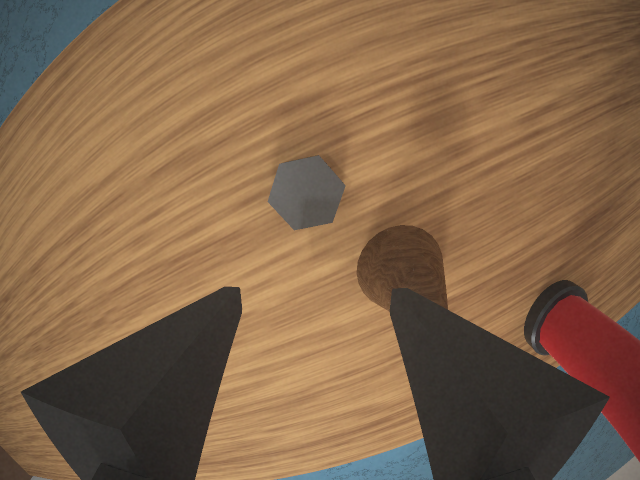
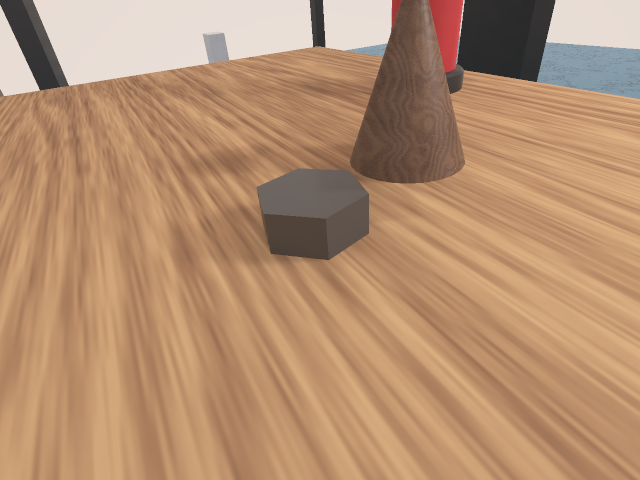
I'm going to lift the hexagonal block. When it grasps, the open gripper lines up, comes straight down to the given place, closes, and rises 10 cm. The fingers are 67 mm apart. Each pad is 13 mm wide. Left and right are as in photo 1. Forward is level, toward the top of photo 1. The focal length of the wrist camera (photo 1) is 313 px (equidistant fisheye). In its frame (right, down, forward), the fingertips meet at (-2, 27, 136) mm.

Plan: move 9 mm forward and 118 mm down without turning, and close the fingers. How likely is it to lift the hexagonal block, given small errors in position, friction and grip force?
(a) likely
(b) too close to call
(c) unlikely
b

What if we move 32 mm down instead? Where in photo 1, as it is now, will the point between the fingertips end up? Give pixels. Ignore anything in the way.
(316, 272)

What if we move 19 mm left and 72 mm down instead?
(288, 249)
